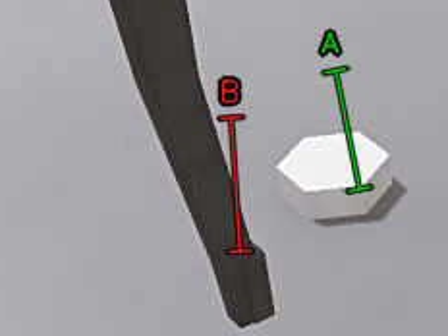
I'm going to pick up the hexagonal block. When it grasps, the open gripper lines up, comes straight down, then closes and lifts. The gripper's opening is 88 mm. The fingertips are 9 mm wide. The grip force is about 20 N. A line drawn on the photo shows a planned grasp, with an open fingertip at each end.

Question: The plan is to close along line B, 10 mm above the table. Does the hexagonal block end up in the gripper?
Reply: No.
